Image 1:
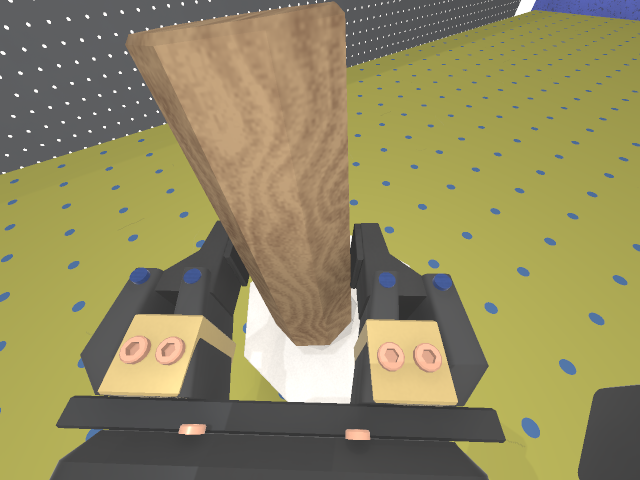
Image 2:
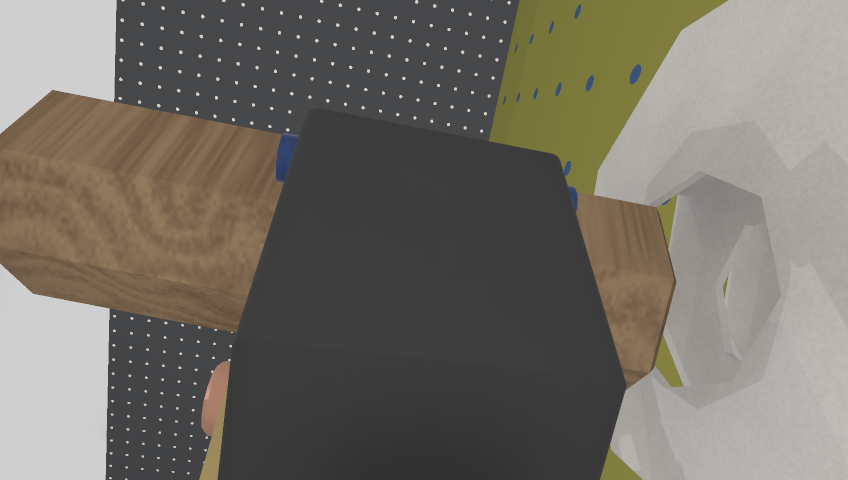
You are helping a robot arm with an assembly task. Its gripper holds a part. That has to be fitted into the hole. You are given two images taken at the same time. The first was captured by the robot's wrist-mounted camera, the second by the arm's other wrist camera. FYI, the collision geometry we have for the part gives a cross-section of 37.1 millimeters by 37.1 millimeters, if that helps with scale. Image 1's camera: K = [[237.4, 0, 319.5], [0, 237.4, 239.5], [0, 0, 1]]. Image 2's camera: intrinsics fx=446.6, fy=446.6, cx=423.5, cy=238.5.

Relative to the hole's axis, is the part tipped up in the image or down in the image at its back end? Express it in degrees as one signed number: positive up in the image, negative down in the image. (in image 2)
+2

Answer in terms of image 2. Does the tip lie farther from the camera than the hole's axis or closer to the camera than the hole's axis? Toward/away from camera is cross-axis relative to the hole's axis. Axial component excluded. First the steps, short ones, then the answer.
Image 2: tip at (619, 299), hole at (681, 279)
Image 1: tip at (314, 309), hole at (317, 308)
Let g be the gap along the axis, d the offset away from image 2's camera, and s the offset downward in image 2
s ≈ 6.0 mm
In image 2 it looks 9.8 mm out along the axis: 0.8 g + 0.6 d - 0.02 s = 9.8
In image 1 it looks -1.9 mm across the axis (right is positive): -0.73 d - 0.68 s = -1.9
Solving: g = 14.6 mm, d = -3.0 mm
Final answer: Closer

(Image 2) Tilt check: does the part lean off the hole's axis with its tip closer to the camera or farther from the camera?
Closer
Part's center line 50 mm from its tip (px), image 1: (297, 242)
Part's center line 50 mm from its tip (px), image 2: (370, 251)
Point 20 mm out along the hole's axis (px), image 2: (591, 264)
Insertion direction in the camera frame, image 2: [0.98, 0.16, 0.12]
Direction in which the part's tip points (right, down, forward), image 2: [0.98, 0.19, 0.00]
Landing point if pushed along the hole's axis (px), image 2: (686, 309)
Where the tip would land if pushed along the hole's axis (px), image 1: (315, 319)

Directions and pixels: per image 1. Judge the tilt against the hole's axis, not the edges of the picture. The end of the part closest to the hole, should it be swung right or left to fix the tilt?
It should be swung left.

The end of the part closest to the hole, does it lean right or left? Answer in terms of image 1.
It leans right.
